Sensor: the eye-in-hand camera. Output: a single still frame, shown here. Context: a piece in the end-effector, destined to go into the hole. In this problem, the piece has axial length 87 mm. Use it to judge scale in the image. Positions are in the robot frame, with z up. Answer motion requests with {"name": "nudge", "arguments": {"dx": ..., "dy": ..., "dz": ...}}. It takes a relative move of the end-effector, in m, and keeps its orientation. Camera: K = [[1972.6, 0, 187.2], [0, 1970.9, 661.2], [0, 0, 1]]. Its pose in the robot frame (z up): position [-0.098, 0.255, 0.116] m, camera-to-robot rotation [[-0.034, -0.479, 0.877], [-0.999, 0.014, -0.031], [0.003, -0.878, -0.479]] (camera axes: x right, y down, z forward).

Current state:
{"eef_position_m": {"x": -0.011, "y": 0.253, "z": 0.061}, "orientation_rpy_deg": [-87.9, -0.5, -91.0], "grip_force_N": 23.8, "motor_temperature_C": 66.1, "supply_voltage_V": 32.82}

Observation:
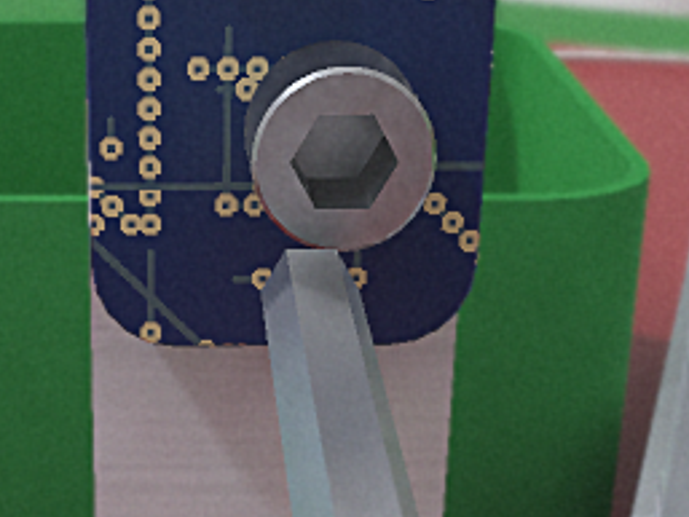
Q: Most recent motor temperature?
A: 66.1 C
